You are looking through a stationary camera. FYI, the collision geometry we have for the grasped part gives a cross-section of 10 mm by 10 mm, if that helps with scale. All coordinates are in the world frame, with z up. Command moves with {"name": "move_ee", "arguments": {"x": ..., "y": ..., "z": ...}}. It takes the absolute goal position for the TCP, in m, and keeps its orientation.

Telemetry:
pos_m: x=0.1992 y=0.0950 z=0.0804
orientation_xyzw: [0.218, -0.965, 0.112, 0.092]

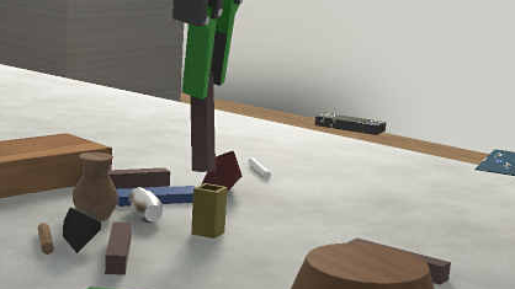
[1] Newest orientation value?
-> [0.218, -0.965, 0.112, 0.092]
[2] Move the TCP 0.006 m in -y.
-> {"name": "move_ee", "arguments": {"x": 0.1992, "y": 0.0890, "z": 0.0804}}
